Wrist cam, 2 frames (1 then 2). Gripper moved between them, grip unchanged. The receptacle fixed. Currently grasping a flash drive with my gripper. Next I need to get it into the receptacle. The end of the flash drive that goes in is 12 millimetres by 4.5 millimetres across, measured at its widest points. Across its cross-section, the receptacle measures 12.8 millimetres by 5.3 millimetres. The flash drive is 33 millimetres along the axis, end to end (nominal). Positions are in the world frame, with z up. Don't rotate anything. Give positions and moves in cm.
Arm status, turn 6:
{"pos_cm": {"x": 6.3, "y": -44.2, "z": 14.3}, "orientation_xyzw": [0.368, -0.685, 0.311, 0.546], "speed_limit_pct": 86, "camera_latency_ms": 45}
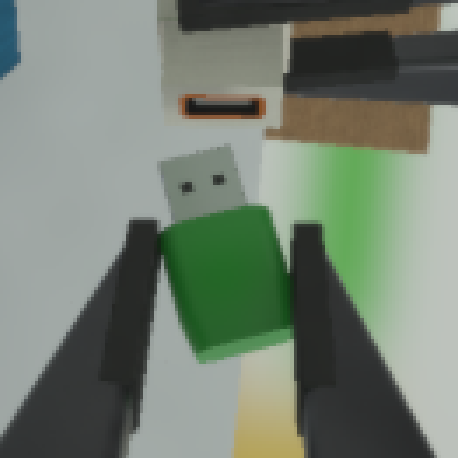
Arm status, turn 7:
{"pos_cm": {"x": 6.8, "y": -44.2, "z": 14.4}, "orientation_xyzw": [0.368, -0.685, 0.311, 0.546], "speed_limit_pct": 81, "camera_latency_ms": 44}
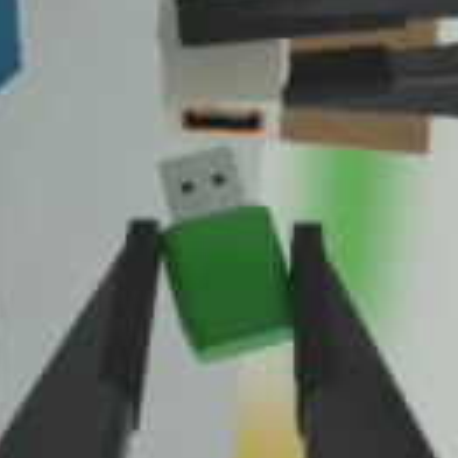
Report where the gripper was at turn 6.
{"x": 6.3, "y": -44.2, "z": 14.3}

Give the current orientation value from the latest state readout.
[0.368, -0.685, 0.311, 0.546]

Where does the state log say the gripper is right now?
{"x": 6.8, "y": -44.2, "z": 14.4}

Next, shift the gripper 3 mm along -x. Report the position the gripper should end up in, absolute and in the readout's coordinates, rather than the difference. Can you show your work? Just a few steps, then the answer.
Now at {"x": 6.8, "y": -44.2, "z": 14.4}
Move by {"x": -0.3, "y": 0.0, "z": 0.0}
x: 6.8 - 0.3 = 6.5
y: -44.2 + 0.0 = -44.2
z: 14.4 + 0.0 = 14.4
Answer: {"x": 6.5, "y": -44.2, "z": 14.4}
